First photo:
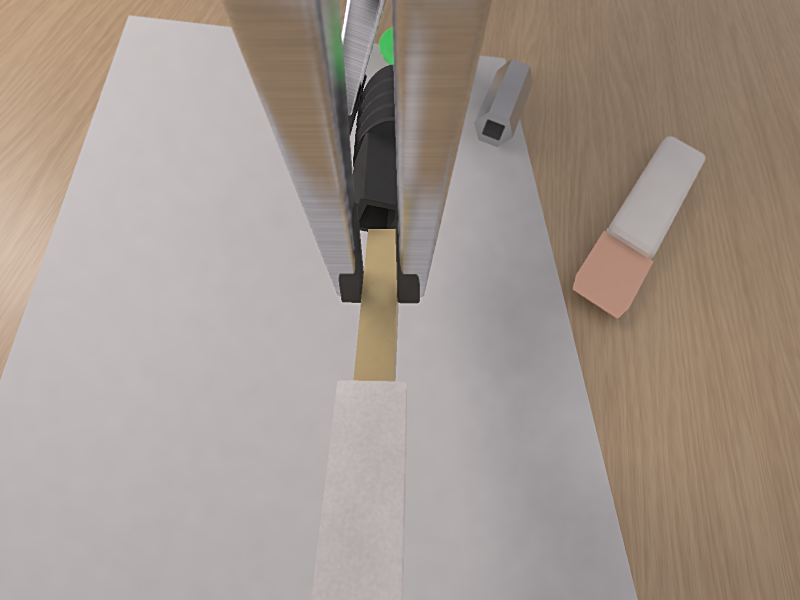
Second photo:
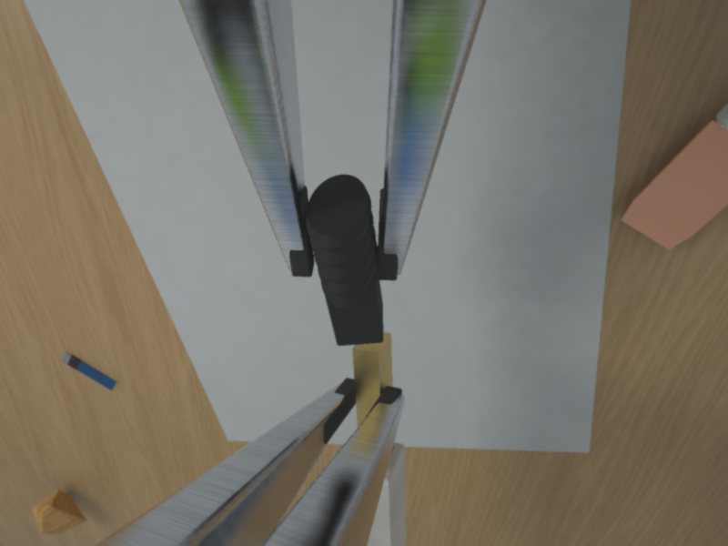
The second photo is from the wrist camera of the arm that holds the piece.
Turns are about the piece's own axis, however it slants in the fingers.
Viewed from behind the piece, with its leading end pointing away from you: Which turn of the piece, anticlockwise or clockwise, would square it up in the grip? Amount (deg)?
2 degrees clockwise
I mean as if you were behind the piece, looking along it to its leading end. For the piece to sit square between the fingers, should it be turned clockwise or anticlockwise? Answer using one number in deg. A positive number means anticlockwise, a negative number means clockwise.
-2
